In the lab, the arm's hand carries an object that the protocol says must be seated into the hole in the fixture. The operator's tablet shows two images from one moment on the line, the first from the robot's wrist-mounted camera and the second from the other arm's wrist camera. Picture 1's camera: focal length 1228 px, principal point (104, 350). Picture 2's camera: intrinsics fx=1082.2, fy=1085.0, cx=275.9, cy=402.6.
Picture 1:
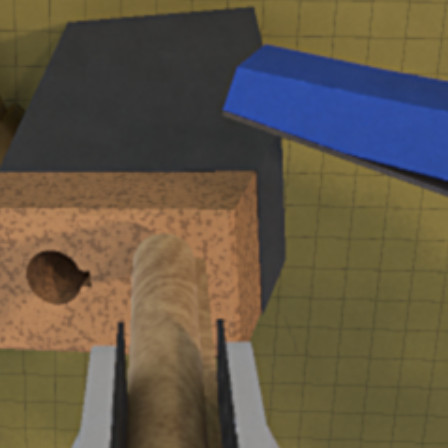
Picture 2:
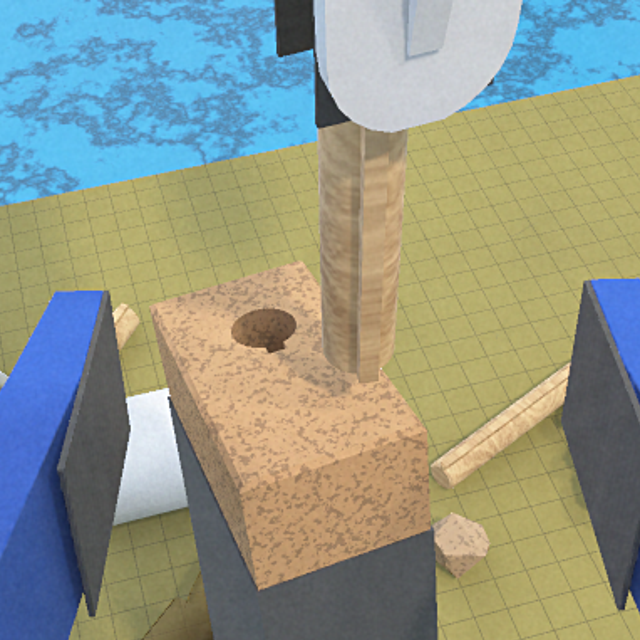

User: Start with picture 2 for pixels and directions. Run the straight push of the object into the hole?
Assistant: No. Tilt the object's back end 3° to the left and 14° away from the viewer, pivoting on its tip. Roll it 11° anticlockwise, as seen from its back end. Shift the object 12 mm to the left and 18 mm away from the viewer. Then push it straight in.
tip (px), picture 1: (163, 260)
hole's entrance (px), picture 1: (54, 277)
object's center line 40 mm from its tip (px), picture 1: (166, 392)
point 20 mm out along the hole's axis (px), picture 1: (10, 331)
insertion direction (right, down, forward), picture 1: [0.28, -0.44, 0.85]
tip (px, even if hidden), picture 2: (358, 348)
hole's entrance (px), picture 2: (263, 327)
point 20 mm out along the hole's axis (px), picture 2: (244, 203)
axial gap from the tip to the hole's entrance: 8 mm
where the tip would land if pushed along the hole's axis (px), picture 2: (362, 395)
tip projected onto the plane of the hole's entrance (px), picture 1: (175, 241)
